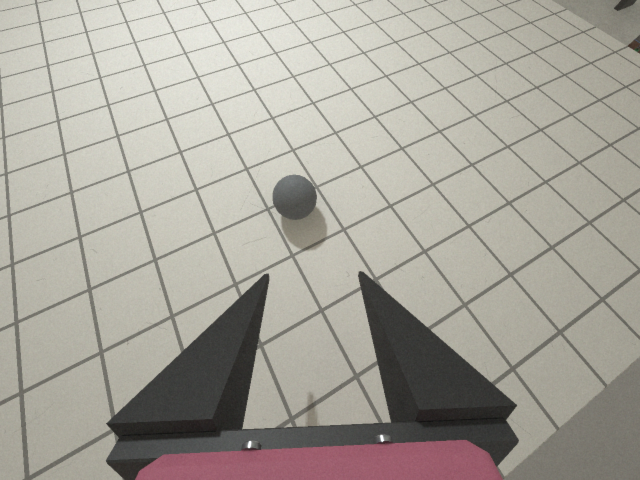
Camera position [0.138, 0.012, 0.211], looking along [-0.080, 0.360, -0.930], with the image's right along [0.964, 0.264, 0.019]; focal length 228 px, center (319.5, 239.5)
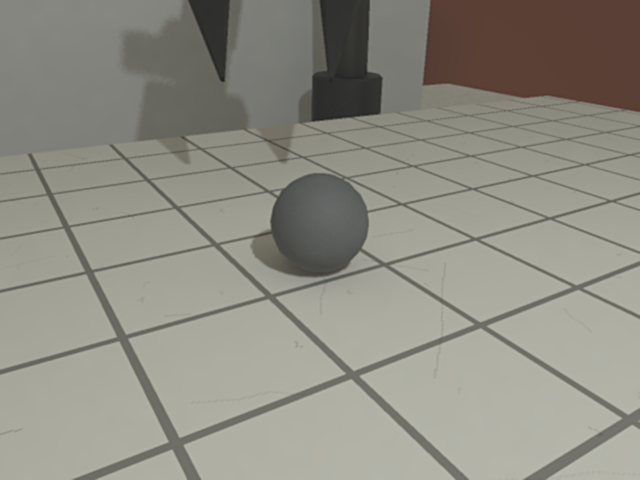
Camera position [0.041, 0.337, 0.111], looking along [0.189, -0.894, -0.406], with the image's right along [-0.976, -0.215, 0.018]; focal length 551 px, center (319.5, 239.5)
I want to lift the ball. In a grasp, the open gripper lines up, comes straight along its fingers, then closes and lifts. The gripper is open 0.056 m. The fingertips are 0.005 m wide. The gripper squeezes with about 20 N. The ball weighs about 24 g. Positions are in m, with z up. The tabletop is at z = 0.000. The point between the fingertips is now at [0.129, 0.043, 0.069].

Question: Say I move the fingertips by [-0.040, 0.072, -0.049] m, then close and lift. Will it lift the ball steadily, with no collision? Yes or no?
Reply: Yes
